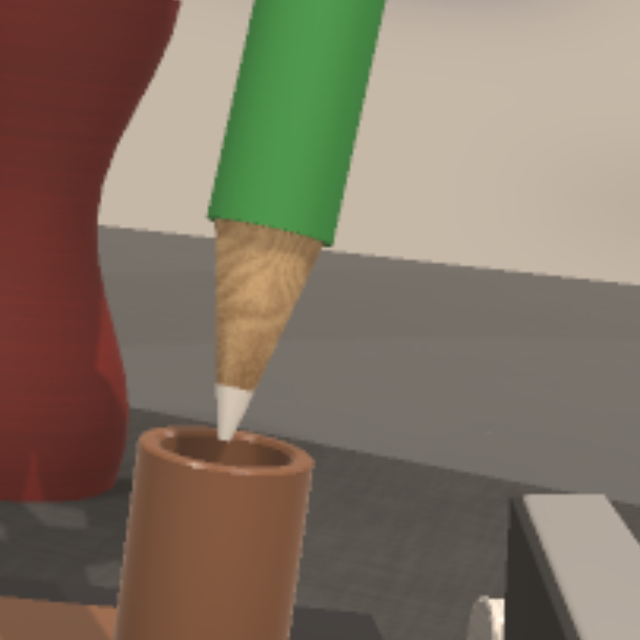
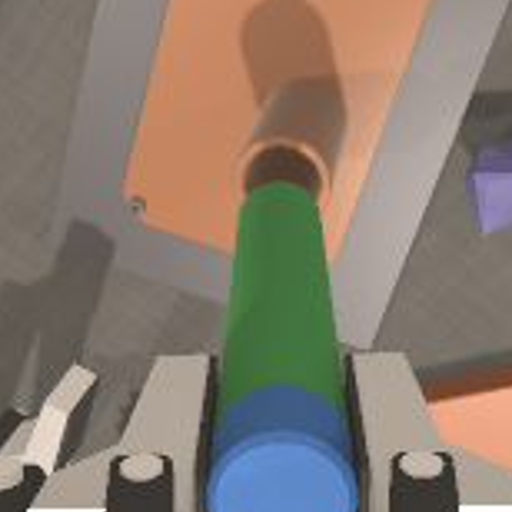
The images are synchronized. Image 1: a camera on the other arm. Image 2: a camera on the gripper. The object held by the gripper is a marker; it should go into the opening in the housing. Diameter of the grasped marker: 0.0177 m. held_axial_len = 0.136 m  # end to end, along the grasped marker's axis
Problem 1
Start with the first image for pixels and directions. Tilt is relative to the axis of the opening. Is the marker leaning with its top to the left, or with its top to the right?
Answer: Top to the right
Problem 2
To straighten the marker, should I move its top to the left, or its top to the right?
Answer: Top to the left
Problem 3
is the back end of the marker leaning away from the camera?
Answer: yes
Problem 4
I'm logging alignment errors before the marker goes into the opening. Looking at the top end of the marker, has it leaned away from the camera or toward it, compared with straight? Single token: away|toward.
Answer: away
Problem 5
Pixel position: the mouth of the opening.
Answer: (226, 447)
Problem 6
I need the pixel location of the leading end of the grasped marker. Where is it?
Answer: (224, 439)
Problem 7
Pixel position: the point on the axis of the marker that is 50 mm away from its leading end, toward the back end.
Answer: (302, 80)
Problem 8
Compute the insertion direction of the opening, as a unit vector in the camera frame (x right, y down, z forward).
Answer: [-0.13, 0.98, 0.14]
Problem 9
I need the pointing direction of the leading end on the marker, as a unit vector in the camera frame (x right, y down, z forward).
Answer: [-0.21, 0.98, -0.04]
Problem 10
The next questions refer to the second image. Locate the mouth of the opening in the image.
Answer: (281, 183)
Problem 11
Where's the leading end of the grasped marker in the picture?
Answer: (279, 184)
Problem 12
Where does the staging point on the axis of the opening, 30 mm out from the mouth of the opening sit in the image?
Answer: (261, 238)
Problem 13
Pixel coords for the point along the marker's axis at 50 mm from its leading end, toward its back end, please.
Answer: (279, 254)
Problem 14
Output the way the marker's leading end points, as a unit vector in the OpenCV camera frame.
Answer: [-0.01, -0.31, 0.95]
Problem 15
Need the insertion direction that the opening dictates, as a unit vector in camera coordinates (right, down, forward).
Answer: [0.14, -0.43, 0.89]
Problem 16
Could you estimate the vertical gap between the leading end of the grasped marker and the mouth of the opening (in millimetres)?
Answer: 1 mm
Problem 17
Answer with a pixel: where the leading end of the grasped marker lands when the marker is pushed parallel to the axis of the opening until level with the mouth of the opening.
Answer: (279, 182)
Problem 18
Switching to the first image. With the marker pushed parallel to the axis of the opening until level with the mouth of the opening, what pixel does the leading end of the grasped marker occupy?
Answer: (223, 447)
